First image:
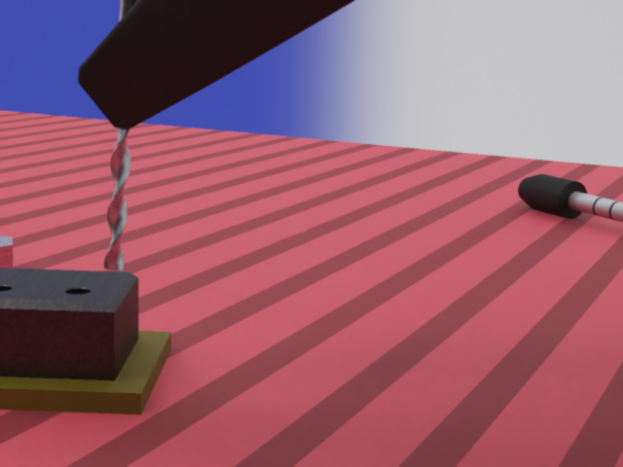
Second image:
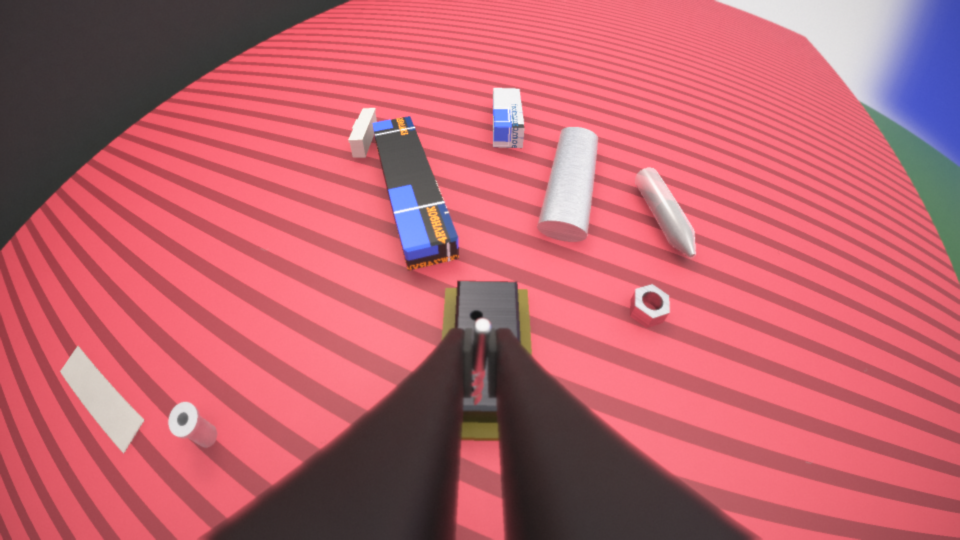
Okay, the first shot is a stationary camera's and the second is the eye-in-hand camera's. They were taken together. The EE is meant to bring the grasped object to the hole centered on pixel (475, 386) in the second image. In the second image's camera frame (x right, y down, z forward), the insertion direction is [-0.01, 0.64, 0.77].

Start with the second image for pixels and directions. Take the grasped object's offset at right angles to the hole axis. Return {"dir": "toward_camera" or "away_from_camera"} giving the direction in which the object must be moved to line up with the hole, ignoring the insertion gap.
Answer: {"dir": "away_from_camera"}
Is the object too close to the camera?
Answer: Yes.
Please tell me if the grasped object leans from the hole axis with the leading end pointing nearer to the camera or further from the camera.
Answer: Further
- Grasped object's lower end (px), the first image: (113, 269)
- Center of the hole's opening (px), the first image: (77, 290)
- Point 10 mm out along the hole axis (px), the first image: (77, 237)
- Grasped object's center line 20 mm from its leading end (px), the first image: (120, 159)
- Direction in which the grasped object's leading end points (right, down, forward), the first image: [-0.10, 0.98, 0.19]
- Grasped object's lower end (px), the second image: (475, 399)
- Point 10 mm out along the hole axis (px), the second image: (475, 373)
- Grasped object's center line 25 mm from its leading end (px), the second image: (478, 370)
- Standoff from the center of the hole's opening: 4.2 mm
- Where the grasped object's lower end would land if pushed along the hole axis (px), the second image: (475, 404)
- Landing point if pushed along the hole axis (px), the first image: (113, 291)
